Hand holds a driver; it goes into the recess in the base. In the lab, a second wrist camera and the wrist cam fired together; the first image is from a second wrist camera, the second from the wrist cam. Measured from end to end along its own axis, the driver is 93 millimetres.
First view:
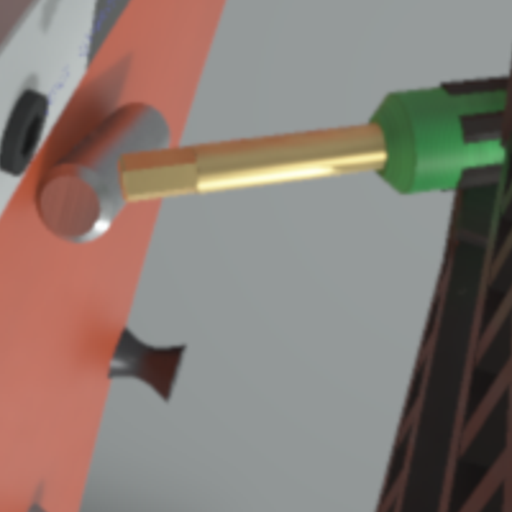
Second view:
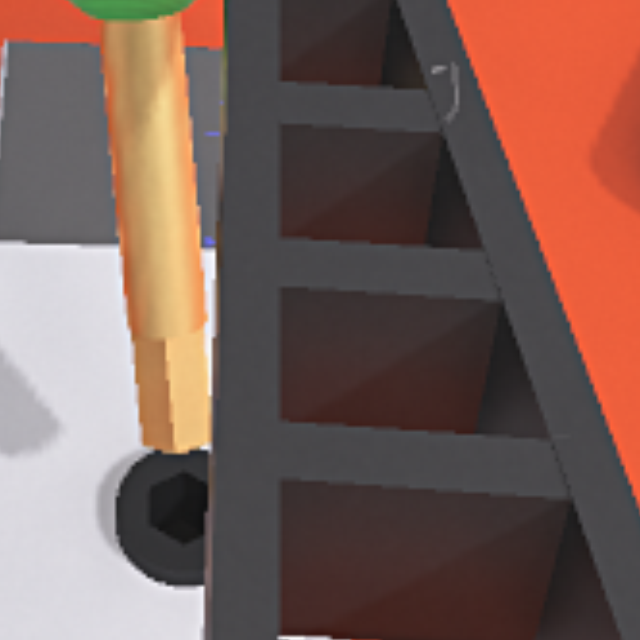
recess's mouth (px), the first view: [31, 135]
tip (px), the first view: [120, 178]
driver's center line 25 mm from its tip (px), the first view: [299, 155]
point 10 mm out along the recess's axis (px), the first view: [97, 160]
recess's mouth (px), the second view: [183, 507]
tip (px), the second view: [178, 437]
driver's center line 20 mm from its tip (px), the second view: [156, 202]
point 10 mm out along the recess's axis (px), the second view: [187, 441]
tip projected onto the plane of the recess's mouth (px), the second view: [173, 531]
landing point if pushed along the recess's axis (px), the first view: [24, 142]
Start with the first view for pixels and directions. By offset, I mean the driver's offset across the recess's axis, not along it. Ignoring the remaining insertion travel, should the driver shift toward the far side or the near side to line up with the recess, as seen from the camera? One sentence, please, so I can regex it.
It should shift toward the far side.
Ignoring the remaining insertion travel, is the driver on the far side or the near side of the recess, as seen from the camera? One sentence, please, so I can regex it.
It is on the near side.
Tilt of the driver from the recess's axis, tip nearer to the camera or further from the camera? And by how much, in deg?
15.4° nearer
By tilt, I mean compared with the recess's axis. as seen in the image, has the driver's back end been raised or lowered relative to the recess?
it's been raised.
